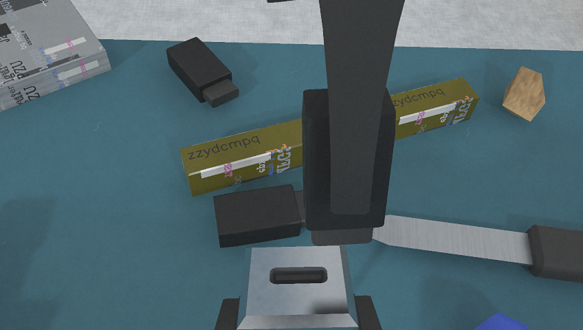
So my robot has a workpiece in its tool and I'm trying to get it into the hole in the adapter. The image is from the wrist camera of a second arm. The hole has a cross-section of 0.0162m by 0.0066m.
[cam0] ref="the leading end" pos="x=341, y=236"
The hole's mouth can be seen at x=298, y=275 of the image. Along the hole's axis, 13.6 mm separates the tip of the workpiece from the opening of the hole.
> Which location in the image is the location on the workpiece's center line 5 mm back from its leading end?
x=341, y=223
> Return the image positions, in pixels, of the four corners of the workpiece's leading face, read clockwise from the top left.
x=310, y=229, x=369, y=226, x=373, y=243, x=312, y=247
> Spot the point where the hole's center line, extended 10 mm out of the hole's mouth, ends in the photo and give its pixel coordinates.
x=297, y=247
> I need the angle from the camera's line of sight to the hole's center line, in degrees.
46
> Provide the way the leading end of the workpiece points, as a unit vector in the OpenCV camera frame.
[0.03, 0.78, 0.62]
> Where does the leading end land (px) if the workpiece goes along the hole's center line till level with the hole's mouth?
x=339, y=274
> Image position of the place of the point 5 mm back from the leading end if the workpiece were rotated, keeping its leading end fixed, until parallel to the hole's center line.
x=341, y=221
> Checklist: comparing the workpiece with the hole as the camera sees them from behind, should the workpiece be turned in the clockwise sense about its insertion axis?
Yes
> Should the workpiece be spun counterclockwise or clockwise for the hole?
Clockwise
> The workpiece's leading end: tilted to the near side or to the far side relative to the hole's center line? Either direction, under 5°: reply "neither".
Far side
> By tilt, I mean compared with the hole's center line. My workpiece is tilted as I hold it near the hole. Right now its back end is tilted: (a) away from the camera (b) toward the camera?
b
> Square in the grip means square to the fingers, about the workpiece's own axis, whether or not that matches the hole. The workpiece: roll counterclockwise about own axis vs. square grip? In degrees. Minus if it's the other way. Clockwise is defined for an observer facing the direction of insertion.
+7
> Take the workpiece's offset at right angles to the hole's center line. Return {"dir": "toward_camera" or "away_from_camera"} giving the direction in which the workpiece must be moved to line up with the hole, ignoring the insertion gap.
{"dir": "toward_camera"}
